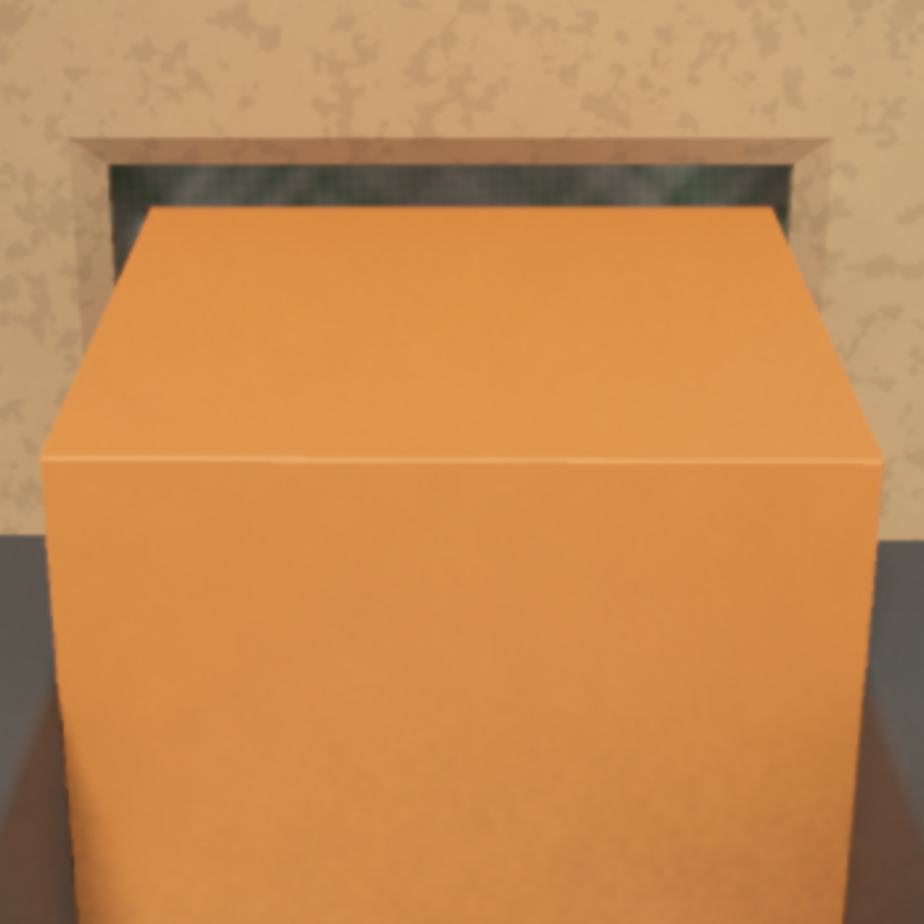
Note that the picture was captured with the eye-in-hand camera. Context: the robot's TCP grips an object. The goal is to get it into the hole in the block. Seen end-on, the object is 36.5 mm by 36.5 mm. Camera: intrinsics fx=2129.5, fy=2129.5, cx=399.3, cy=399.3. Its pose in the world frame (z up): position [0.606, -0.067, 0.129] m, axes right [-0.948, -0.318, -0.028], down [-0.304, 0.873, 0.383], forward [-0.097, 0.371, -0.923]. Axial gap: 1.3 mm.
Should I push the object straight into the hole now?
Yes. It's lined up and straight, so push it straight in.
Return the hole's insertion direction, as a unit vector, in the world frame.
[0.00, 0.00, -1.00]
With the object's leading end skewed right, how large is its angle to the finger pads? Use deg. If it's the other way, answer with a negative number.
0
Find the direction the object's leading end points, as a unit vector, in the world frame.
[0.00, 0.00, -1.00]
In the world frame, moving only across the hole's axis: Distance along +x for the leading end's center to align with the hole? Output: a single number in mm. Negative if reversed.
0.5
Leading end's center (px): (459, 488)
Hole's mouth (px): (448, 485)
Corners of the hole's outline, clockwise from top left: (103, 169), (797, 170), (757, 768), (140, 762)
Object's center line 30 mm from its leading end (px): (458, 744)
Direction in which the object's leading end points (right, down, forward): [0.03, -0.38, 0.92]
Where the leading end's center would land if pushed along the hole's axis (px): (459, 479)
